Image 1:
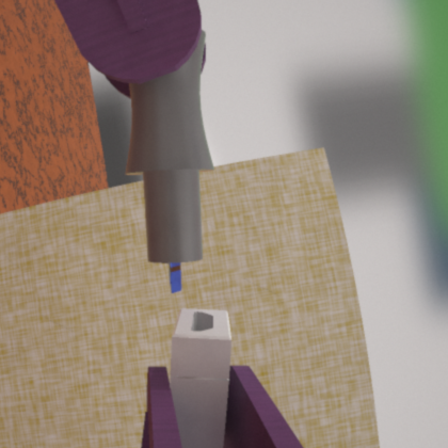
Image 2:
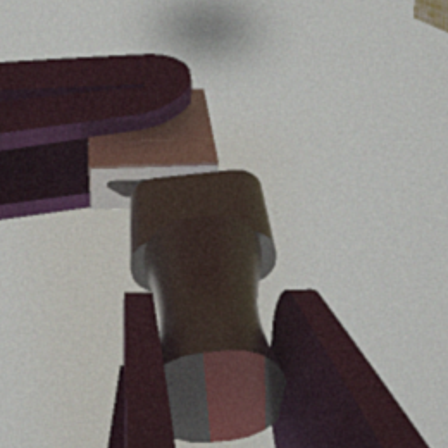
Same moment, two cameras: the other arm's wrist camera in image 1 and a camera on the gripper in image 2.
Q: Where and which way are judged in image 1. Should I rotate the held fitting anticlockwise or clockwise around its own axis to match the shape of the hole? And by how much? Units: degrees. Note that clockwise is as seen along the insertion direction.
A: 6° clockwise
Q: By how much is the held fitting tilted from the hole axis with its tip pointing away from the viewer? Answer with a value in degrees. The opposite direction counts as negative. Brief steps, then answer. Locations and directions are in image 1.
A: If it were straight, the held fitting would be seen about 81° from end-on
It's seen about 79° from end-on
Its back end leans 81 - 79 = 2° toward the viewer, so its tip points away from the viewer
Answer: 2
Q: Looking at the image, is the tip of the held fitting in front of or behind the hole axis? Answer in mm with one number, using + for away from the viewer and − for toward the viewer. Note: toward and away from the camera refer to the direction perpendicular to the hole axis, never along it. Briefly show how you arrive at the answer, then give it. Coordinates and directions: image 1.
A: Image 1: tip at (175, 286), hole at (203, 321)
Image 2: tip at (194, 178), hole at (153, 187)
Let g be the gap along the axis, d the offset away from image 1's camera, and s the offset to the right in image 1
s ≈ -5.4 mm
In image 1 it looks 6.3 mm out along the axis: 0.98 g + 0.22 d + 0.01 s = 6.3
In image 2 it looks 6.6 mm across the axis (right is positive): 1.0 d - 0.04 s = 6.6
Solving: g = 5.1 mm, d = 6.4 mm
Answer: 6.4
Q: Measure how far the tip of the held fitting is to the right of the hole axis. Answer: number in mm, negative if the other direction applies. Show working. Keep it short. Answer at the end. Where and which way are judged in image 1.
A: Tip at (175, 286), hole at (203, 321)
Gap along the axis ≈ 5.0 mm
Pushed straight in, it lands at (174, 312)
Its miss has a component of 29.1 px to the left
Scale that way ≈ 5.43 px/mm
Offset = 29.1 / 5.43 = 5.4 mm
Answer: -5.4
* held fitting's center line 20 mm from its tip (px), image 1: (170, 179)
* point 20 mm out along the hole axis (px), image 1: (207, 207)
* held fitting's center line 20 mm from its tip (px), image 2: (202, 256)
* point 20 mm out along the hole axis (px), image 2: (161, 269)
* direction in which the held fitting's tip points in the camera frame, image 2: [0.04, -0.56, 0.83]
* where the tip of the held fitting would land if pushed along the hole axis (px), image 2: (191, 160)
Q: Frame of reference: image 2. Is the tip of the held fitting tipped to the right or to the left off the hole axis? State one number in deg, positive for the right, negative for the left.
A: 1
